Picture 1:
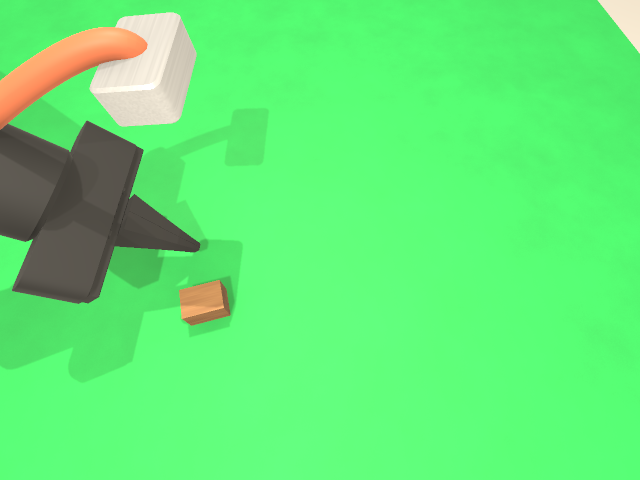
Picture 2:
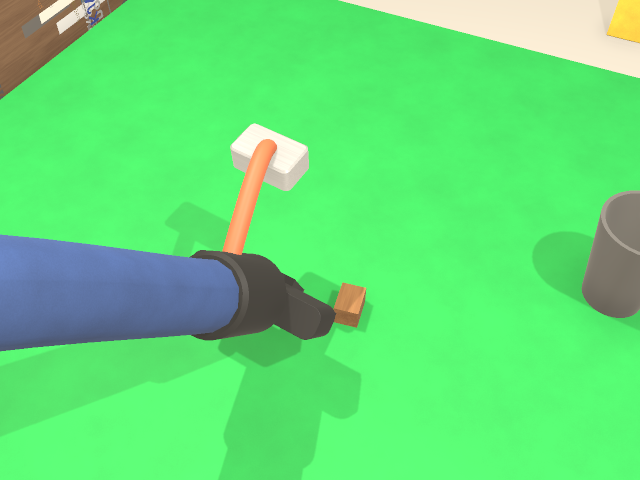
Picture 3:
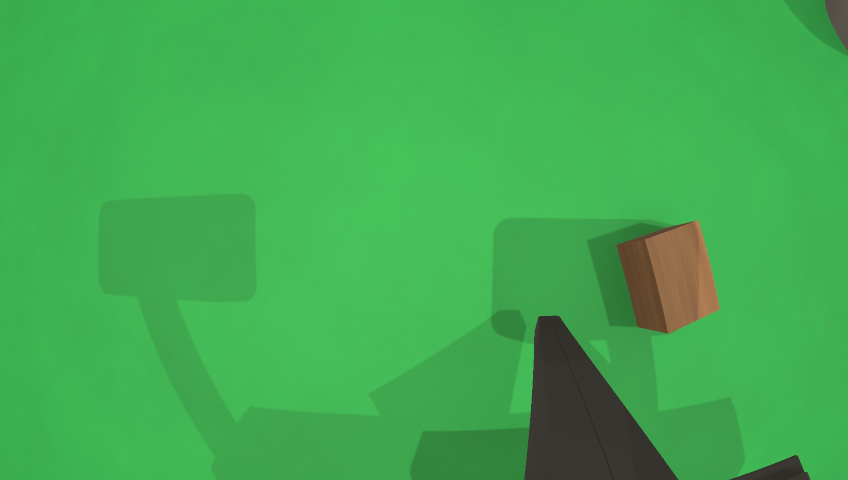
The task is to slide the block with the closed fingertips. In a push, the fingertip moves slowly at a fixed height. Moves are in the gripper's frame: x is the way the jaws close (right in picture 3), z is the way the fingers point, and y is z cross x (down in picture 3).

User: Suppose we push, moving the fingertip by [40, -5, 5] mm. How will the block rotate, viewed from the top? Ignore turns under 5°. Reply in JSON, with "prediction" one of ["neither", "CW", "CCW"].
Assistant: {"prediction": "CCW"}

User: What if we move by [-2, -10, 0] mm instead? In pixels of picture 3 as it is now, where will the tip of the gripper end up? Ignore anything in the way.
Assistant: [546, 298]

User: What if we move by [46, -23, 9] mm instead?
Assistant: [689, 240]

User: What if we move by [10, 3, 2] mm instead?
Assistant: [573, 321]

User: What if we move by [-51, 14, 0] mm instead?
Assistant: [377, 352]
